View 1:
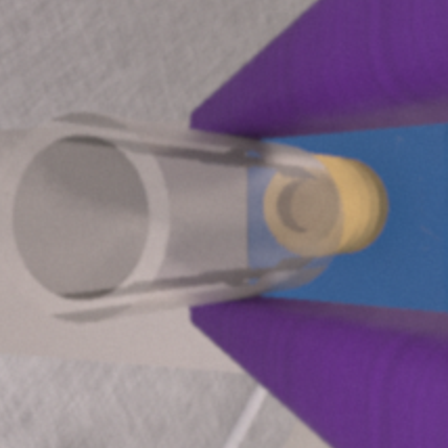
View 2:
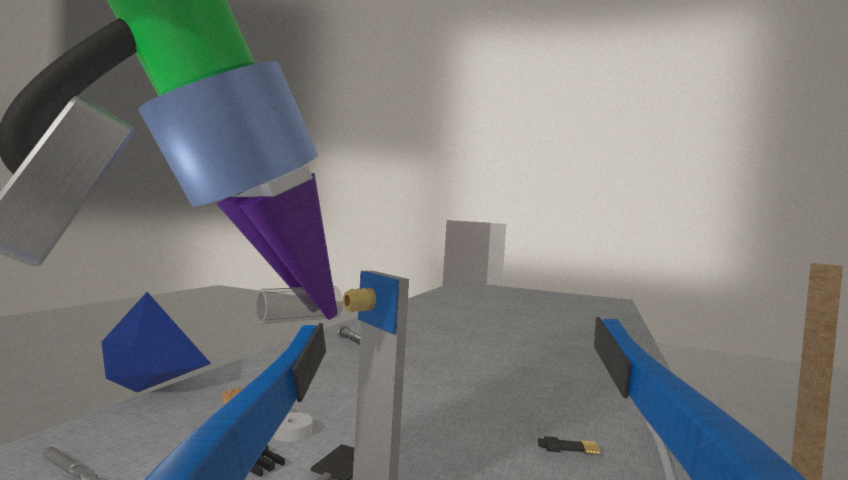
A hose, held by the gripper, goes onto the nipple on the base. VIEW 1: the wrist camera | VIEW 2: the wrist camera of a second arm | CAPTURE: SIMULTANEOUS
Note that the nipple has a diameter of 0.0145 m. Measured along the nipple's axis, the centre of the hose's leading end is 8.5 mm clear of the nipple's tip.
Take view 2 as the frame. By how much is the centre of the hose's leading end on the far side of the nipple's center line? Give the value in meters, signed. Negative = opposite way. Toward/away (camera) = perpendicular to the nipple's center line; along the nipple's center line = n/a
-0.0015
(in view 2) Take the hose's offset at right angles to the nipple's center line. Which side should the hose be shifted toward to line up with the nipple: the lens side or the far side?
the far side
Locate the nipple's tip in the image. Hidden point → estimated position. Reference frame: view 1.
(300,205)
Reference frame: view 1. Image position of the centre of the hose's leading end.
(275,217)
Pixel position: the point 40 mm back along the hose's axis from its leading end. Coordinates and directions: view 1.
(102,217)
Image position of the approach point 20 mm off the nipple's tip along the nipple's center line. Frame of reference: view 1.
(235,205)
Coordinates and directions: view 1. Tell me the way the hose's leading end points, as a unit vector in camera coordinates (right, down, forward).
[0.46, 0.00, 0.89]
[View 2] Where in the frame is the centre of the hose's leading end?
(335,301)
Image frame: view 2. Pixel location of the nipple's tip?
(347,300)
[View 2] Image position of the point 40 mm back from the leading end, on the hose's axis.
(268,306)
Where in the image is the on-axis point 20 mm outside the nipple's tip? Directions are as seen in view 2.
(316,302)
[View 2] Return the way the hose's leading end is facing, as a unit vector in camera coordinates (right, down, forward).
[0.79, 0.03, 0.62]
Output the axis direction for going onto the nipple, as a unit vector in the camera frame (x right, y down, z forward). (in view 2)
[0.78, 0.02, 0.62]
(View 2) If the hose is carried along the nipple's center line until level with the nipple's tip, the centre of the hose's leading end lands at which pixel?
(348,301)
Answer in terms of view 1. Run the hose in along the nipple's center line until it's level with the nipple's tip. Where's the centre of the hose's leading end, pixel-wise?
(301,217)
